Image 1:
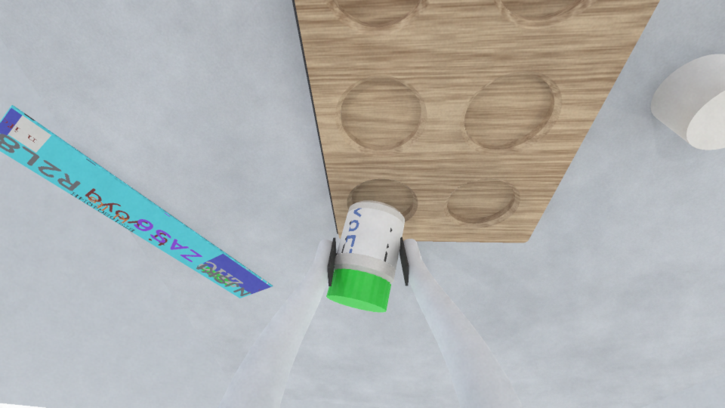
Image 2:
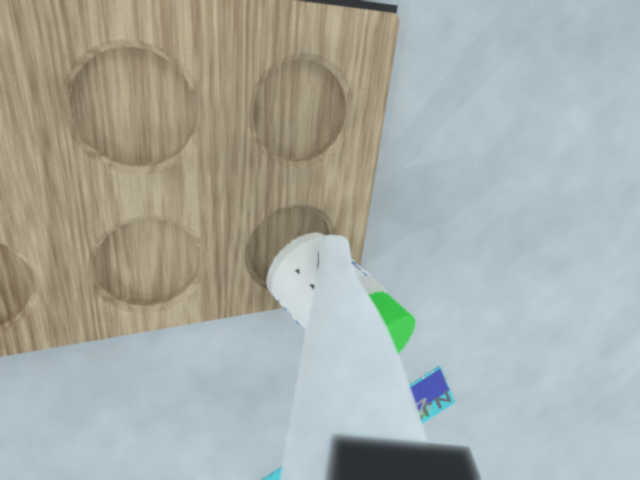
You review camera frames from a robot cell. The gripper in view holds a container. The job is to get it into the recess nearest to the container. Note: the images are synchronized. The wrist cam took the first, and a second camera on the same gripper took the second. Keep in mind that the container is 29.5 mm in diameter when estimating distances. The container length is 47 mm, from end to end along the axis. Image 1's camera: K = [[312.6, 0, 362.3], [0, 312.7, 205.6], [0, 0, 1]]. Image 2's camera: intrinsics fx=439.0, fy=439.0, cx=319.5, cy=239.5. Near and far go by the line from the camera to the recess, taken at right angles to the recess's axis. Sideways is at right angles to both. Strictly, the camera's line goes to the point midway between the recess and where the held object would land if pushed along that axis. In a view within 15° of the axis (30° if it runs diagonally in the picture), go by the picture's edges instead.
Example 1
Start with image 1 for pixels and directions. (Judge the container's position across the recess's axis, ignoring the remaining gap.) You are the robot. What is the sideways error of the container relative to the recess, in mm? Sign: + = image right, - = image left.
-2.4 mm
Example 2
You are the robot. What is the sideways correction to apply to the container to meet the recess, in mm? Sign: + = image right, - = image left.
+2.4 mm
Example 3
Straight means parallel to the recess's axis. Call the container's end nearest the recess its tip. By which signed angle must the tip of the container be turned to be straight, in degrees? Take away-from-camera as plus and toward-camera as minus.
+16.5°
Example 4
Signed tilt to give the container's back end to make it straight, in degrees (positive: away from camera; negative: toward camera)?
-16.5°
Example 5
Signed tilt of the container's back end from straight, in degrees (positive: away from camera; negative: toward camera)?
+16.5°
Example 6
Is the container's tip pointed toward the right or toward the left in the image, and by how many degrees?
Toward the right, 9.8°
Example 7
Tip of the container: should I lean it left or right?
Left.
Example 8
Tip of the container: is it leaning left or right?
Right.
